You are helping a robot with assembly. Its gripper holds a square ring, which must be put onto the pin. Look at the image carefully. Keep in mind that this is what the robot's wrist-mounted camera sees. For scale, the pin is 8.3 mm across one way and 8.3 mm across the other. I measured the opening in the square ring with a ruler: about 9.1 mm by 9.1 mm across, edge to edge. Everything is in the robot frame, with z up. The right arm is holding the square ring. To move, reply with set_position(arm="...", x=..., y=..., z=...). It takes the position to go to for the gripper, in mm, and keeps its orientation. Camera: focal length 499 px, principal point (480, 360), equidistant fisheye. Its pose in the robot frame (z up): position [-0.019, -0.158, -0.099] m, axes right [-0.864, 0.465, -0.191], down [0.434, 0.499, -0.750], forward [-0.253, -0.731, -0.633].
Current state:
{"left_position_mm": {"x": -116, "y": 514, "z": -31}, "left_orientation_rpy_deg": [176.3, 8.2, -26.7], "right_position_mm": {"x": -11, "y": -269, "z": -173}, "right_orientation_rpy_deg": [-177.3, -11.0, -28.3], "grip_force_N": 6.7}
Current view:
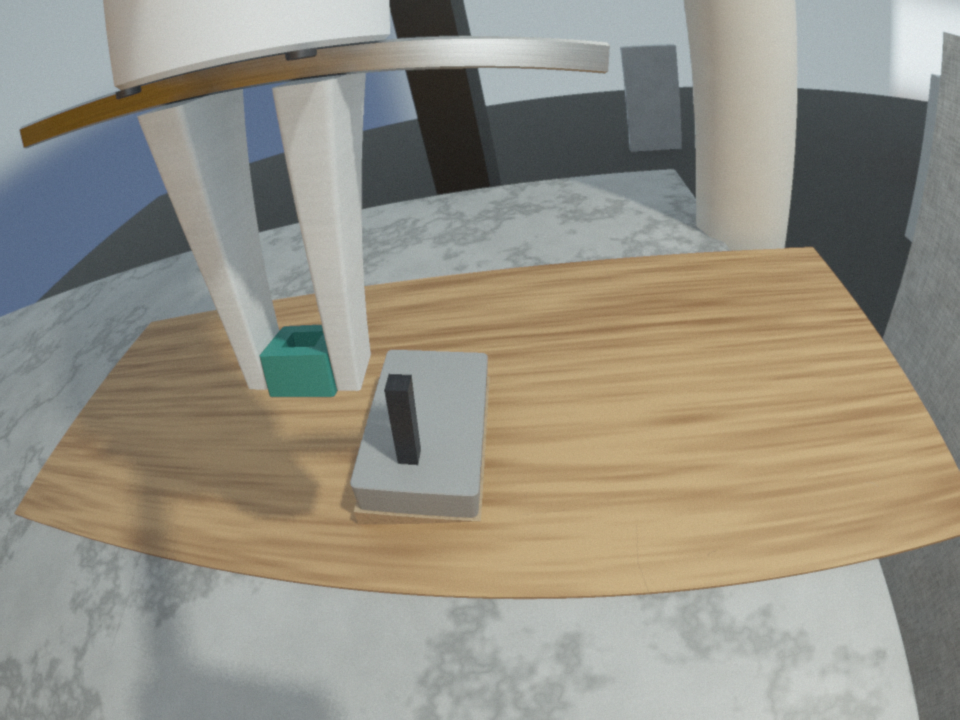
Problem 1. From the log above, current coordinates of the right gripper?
{"x": -11, "y": -269, "z": -173}

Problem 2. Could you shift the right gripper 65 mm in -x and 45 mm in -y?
set_position(arm="right", x=-76, y=-314, z=-173)

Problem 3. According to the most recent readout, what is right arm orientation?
[-177.3, -11.0, -28.3]
